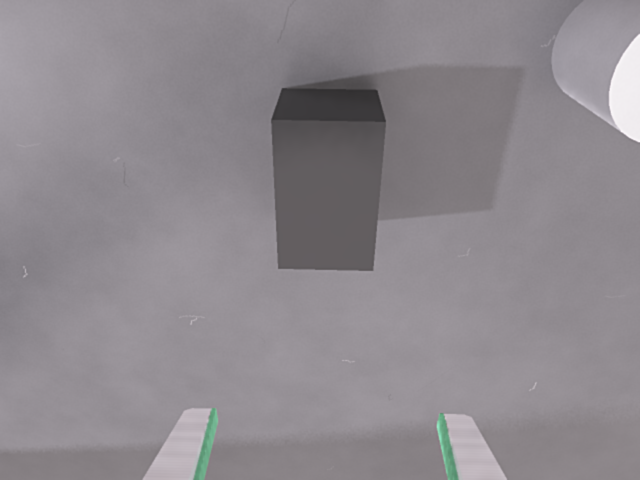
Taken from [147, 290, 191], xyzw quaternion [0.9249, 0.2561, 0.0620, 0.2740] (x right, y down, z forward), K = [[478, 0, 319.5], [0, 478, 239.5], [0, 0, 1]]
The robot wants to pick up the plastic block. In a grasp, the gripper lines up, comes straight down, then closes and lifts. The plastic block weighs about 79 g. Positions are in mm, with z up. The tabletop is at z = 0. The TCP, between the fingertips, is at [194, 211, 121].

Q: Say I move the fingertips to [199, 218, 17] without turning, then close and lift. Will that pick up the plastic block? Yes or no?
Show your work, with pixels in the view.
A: Open fingertips: [289, 191] and [413, 192]
Their height above the table: 17 mm
Way in: a finger hits the plastic block at [285, 221].
Answer: No

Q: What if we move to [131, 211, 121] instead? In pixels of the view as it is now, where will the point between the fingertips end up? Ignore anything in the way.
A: [47, 303]

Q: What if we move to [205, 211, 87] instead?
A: [359, 328]

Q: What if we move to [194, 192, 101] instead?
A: [294, 390]

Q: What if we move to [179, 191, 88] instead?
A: [253, 339]

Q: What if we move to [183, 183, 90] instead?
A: [251, 368]

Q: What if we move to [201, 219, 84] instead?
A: [362, 300]

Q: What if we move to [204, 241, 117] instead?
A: [444, 334]

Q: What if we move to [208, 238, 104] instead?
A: [436, 310]
